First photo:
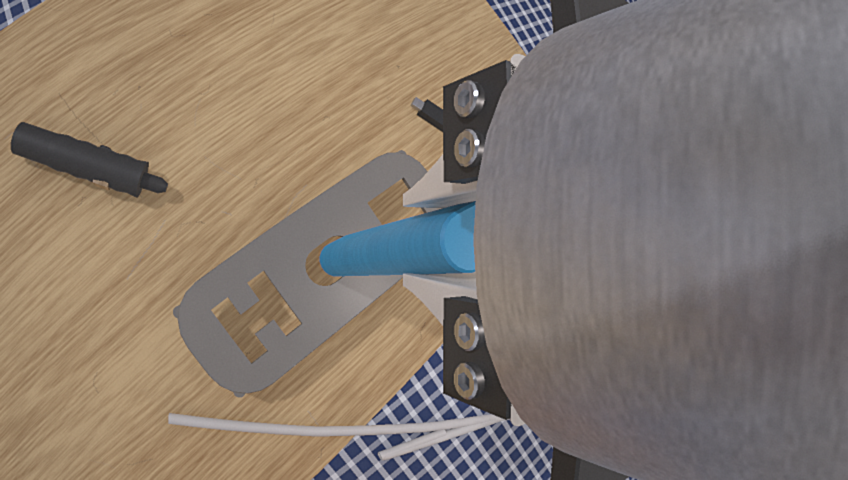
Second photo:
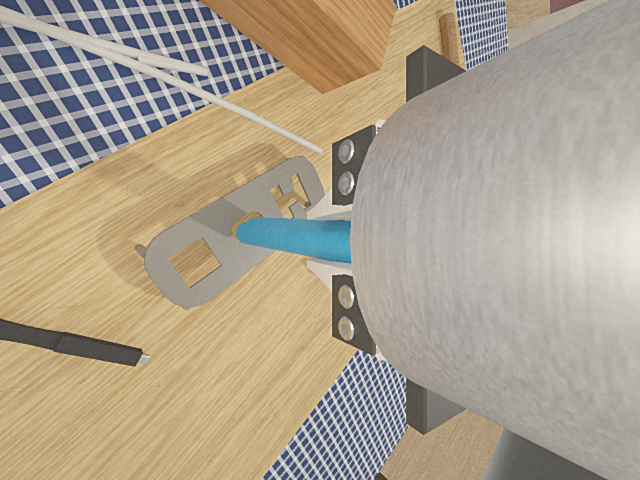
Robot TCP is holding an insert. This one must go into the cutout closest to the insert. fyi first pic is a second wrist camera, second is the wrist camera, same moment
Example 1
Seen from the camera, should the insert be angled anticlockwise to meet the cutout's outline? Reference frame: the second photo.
Yes
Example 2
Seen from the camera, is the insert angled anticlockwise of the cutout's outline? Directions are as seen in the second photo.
No
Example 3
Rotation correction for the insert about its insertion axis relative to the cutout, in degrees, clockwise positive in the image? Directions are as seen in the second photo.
-9
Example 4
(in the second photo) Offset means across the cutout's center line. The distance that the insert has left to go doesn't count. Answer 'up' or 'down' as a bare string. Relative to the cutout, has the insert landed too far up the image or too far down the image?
down
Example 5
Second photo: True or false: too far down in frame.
True
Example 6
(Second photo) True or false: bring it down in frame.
False
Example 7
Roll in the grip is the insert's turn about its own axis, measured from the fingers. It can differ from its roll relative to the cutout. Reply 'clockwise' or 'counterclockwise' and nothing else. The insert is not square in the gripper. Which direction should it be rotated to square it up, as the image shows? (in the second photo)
clockwise
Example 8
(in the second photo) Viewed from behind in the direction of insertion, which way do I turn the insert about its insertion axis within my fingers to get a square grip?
Clockwise
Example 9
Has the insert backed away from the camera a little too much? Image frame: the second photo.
No
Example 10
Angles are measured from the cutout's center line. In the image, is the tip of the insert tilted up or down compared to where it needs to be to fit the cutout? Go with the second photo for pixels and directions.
down
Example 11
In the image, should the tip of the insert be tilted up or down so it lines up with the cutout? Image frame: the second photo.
up
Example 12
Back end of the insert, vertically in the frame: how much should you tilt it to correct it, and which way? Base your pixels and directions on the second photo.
2°, down
